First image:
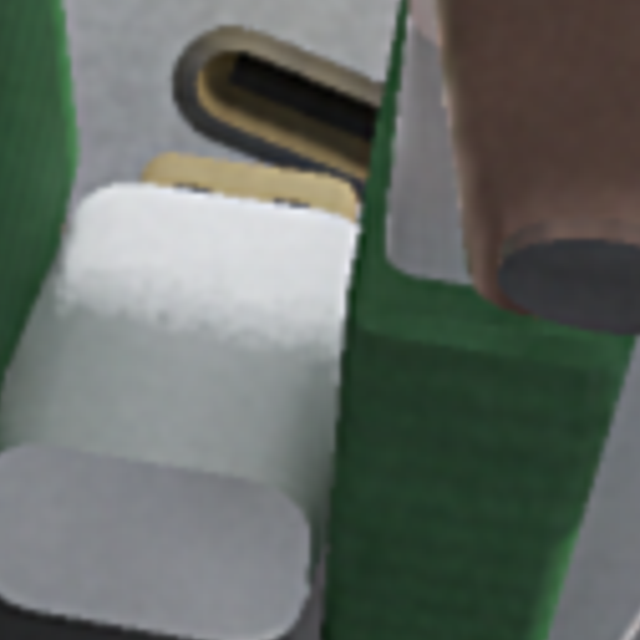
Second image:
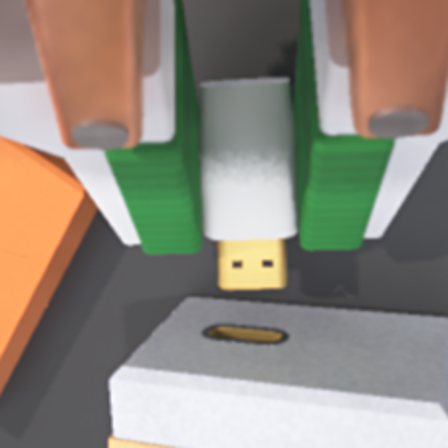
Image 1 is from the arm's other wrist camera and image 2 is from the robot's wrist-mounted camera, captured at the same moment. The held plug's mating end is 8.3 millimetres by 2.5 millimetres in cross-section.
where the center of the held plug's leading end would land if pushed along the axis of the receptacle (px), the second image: [255, 332]
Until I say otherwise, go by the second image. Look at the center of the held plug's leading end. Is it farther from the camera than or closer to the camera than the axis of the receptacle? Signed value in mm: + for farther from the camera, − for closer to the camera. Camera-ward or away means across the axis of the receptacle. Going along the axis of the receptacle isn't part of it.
1
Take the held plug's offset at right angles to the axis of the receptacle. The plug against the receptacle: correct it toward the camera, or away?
toward the camera
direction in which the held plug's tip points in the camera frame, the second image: [0.07, 0.98, 0.20]
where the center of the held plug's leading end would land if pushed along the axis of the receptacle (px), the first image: [270, 126]
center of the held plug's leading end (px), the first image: [249, 191]
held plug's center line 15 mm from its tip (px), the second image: [247, 167]
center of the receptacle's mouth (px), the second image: [244, 334]
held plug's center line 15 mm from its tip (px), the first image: [189, 383]
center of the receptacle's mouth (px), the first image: [304, 115]
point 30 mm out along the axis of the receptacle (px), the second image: [233, 93]
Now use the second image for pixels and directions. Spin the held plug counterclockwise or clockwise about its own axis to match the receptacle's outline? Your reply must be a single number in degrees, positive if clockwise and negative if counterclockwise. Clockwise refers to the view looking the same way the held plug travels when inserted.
16
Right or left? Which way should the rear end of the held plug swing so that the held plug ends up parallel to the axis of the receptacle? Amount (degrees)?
0°
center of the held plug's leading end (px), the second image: [253, 286]
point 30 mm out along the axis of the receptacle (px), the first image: [186, 514]
